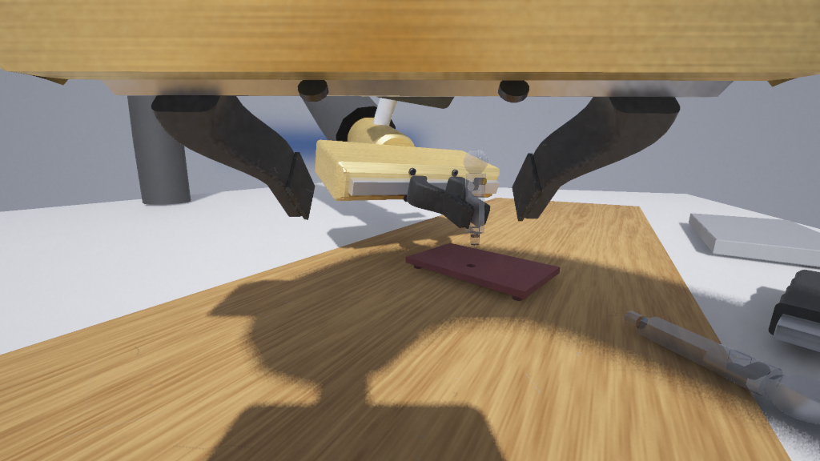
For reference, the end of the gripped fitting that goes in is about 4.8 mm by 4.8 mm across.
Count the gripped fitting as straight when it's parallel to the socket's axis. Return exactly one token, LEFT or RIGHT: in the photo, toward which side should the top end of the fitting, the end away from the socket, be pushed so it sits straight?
RIGHT
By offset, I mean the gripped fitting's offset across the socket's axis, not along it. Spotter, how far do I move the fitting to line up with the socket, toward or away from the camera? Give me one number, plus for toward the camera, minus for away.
+5 mm
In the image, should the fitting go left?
Yes
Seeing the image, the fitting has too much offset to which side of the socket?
The right
